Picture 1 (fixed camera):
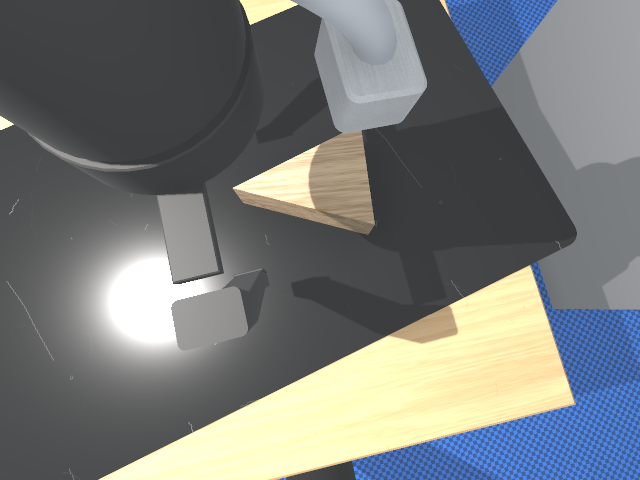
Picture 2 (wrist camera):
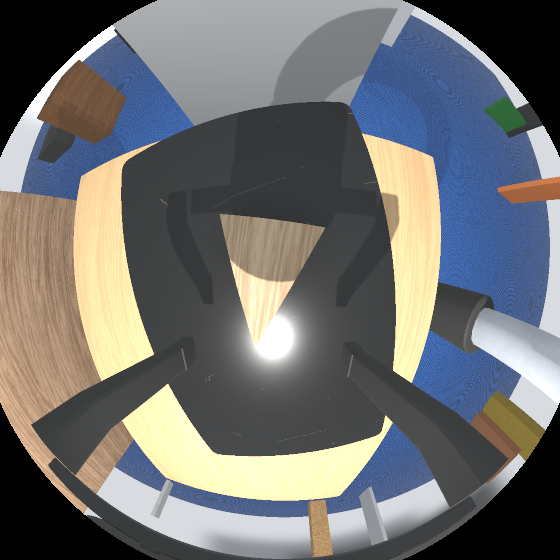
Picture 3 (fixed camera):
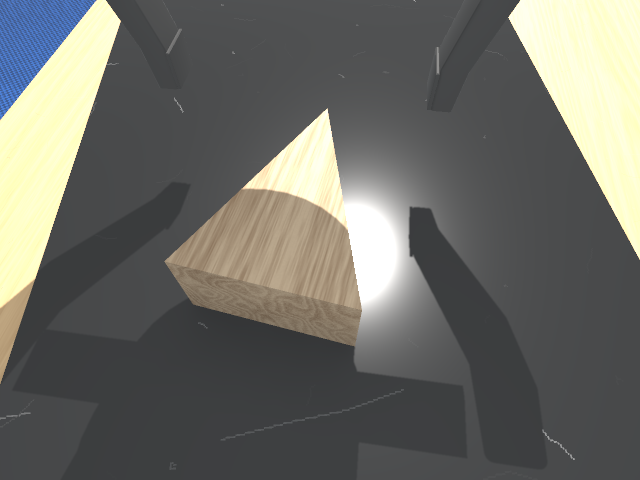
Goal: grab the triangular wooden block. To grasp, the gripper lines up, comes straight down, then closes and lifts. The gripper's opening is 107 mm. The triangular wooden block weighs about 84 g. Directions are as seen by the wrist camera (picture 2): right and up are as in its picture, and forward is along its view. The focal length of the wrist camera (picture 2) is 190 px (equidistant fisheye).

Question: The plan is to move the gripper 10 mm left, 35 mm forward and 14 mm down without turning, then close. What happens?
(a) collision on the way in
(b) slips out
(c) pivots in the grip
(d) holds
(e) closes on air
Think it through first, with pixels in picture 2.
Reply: Open fingertips: (202, 348) and (318, 353)
Their height above the table: 20 mm
Way in: clear.
Between the pads: nothing. They close 8 mm to the side of it.
Answer: e

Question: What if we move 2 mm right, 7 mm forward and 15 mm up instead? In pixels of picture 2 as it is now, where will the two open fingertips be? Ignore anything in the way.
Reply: (199, 326) and (343, 330)

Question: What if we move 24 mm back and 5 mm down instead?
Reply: (181, 366) and (352, 373)

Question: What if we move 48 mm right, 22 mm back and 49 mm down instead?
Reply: (258, 425) and (398, 410)

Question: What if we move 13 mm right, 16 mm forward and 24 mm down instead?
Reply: (220, 369) and (348, 371)
